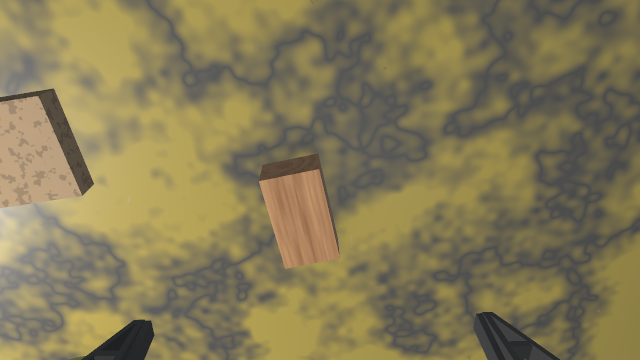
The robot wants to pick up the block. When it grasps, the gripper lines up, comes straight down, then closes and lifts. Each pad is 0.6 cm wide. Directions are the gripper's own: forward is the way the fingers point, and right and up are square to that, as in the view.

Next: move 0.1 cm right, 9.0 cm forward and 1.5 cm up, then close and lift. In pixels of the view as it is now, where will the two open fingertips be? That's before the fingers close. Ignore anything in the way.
(212, 152) and (412, 149)

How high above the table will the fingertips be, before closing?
0.5 cm

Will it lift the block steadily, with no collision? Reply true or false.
false
